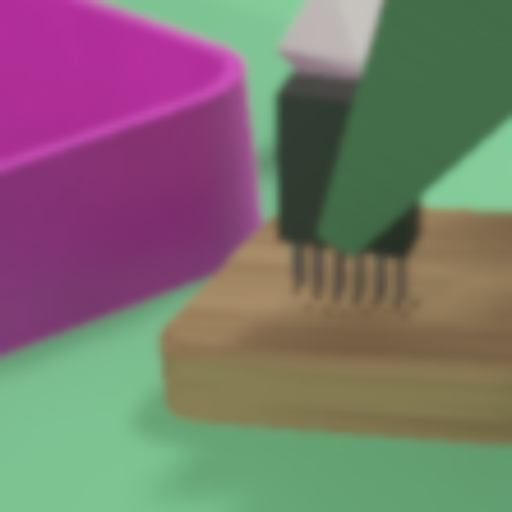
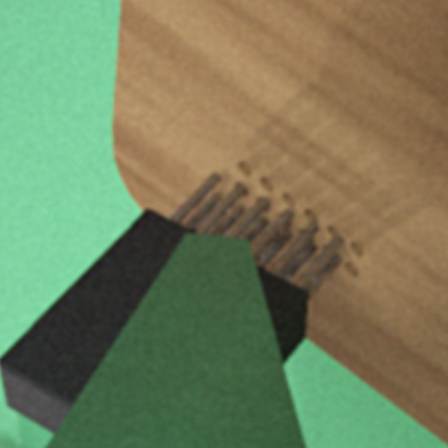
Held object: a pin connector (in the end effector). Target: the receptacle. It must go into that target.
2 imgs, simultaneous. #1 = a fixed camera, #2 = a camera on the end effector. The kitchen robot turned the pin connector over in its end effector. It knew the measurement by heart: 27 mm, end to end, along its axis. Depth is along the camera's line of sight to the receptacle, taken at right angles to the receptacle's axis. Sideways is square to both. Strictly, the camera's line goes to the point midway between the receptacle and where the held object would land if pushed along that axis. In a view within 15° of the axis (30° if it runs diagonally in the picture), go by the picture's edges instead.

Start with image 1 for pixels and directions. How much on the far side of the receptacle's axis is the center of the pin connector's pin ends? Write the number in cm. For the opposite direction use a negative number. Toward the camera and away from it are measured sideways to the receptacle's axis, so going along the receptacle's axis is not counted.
0.05
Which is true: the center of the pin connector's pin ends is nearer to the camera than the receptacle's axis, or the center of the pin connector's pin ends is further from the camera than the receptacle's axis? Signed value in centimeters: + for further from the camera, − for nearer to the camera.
0.05
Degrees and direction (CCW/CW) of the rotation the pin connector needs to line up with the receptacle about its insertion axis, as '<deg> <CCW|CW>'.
4.7 CW
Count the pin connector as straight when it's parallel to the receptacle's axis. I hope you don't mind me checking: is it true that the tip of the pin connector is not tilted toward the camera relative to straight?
Yes
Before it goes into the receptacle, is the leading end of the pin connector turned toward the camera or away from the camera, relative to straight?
away
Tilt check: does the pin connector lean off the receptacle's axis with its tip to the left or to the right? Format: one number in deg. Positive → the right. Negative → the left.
-4.9
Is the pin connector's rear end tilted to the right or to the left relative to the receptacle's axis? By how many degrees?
Right, 4.9°
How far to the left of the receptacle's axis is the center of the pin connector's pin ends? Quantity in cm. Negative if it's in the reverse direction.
0.13
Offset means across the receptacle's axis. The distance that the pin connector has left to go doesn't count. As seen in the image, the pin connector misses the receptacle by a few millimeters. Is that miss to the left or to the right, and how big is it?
To the left, 1.3 mm
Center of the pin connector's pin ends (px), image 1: (349, 296)
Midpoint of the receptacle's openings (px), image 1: (361, 305)
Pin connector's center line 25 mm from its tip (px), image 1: (347, 106)
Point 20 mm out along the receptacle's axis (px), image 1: (344, 146)
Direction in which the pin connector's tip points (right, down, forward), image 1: [0.01, 0.97, 0.25]
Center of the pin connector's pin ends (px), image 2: (277, 216)
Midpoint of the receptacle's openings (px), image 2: (297, 219)
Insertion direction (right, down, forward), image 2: [0.62, -0.53, 0.58]
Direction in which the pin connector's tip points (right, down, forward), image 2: [0.53, -0.64, 0.56]
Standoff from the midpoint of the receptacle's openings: 0.11 cm
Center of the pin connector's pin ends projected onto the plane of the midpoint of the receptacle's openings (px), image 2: (284, 210)
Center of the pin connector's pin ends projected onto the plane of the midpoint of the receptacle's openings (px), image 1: (350, 304)
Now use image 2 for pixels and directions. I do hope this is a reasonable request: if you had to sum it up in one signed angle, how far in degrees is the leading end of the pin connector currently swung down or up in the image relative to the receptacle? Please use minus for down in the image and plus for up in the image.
+8.1°
